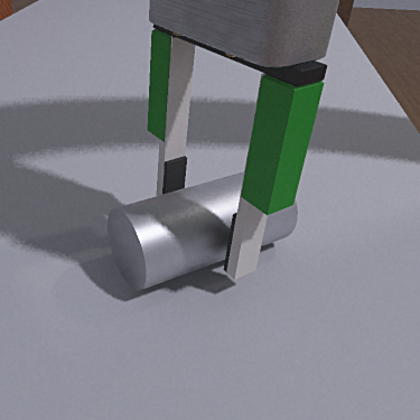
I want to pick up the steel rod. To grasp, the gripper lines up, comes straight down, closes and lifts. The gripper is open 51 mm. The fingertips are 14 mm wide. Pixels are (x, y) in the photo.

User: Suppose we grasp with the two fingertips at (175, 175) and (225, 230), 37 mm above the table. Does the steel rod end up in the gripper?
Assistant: No
